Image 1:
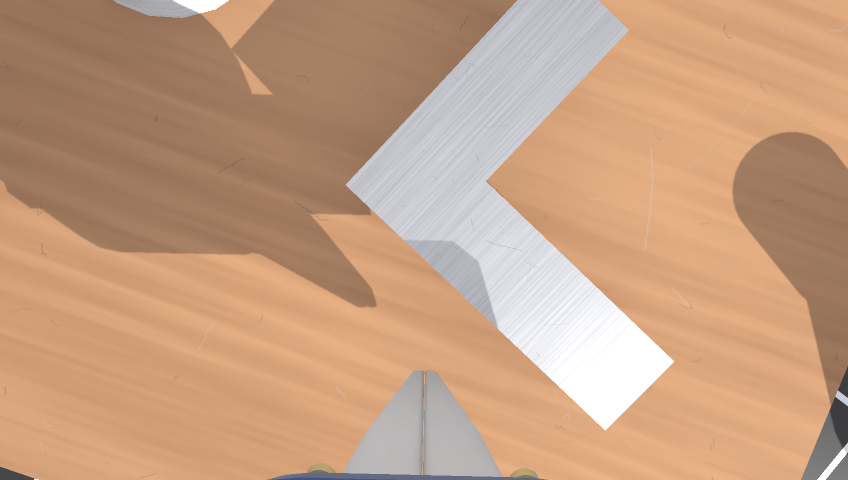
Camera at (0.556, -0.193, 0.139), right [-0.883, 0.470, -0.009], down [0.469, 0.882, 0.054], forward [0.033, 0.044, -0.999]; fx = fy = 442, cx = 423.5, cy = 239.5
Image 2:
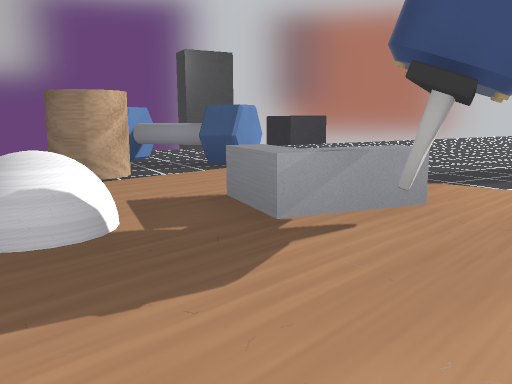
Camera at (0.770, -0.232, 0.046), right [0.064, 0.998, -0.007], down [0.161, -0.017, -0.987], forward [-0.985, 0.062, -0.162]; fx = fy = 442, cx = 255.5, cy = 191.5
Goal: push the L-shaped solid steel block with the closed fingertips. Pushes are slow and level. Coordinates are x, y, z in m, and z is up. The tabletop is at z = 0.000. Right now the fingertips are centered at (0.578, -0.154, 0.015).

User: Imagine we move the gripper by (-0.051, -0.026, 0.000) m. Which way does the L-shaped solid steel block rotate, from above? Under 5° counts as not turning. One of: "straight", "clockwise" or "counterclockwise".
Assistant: counterclockwise
